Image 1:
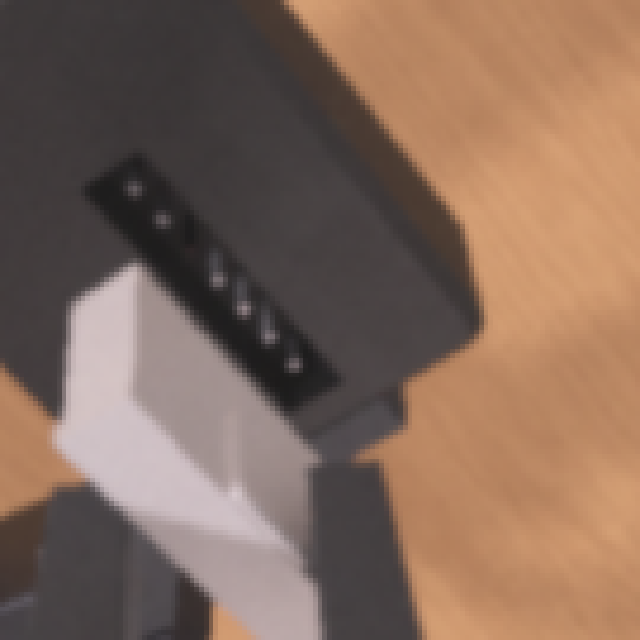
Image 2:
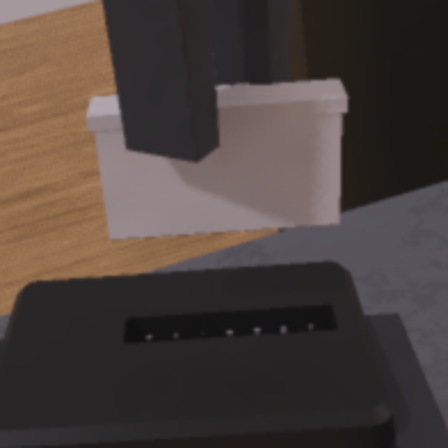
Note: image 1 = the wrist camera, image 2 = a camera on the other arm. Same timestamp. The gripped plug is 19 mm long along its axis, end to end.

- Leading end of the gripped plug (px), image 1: (222, 406)
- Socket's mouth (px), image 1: (217, 289)
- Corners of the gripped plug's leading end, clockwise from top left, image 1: (73, 303), (136, 261), (359, 501), (298, 534)
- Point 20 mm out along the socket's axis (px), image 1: (222, 423)
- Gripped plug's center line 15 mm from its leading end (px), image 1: (226, 523)
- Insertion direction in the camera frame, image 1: [0.00, -0.62, 0.79]
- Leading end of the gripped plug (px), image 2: (223, 222)
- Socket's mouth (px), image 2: (229, 323)
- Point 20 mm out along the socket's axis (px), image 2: (222, 208)
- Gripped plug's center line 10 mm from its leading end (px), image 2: (219, 158)
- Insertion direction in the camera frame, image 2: [0.07, 0.85, 0.52]
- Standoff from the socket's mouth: 17.7 mm
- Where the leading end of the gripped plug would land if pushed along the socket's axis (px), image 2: (229, 323)
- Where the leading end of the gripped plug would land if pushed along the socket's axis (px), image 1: (218, 289)

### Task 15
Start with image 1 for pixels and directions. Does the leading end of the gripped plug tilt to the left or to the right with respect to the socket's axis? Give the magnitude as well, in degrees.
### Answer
0°

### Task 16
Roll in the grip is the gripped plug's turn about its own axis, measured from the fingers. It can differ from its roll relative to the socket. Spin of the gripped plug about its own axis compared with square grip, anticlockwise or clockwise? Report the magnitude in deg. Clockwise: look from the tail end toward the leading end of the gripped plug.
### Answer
Anticlockwise, 32°

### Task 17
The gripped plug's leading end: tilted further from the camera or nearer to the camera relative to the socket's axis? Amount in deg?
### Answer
0°

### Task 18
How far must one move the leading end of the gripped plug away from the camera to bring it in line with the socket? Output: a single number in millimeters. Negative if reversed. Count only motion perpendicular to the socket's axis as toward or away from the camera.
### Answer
0.0

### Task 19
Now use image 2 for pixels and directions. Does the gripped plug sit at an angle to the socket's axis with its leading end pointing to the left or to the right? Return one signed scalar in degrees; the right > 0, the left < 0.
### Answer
0

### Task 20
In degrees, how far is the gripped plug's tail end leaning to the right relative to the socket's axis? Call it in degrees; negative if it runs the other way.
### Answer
0
